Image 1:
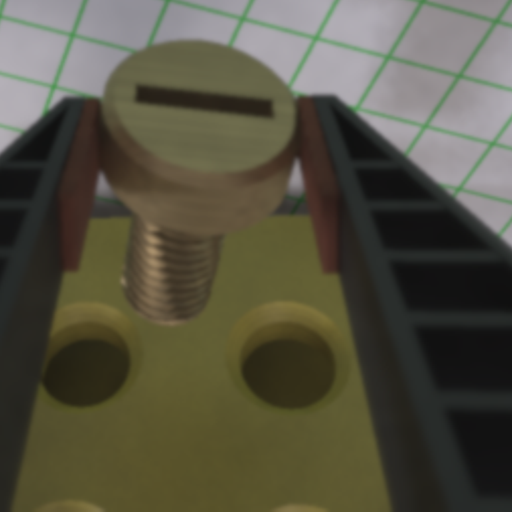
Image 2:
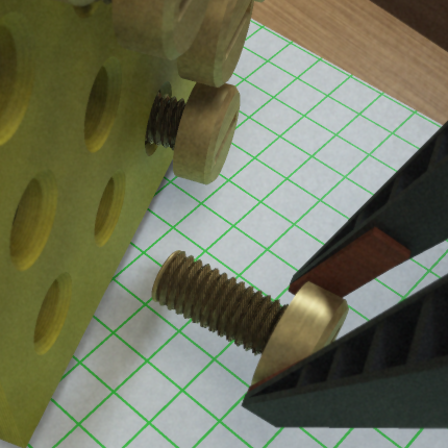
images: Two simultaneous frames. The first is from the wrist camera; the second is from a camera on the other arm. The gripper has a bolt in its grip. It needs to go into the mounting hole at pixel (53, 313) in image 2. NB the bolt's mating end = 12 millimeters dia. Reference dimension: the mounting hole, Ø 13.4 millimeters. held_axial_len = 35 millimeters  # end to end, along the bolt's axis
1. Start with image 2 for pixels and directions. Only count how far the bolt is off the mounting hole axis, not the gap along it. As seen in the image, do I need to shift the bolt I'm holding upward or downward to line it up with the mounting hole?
downward
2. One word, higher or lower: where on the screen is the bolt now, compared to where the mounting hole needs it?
higher
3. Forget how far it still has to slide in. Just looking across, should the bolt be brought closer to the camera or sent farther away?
closer
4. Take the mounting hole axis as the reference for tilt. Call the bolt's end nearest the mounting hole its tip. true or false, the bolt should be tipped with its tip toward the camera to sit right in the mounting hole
true
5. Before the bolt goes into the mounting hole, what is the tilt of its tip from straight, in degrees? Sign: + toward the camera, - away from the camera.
-6°
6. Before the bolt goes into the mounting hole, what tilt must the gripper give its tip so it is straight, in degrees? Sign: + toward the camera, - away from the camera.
+6°
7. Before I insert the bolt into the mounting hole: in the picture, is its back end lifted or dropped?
Dropped
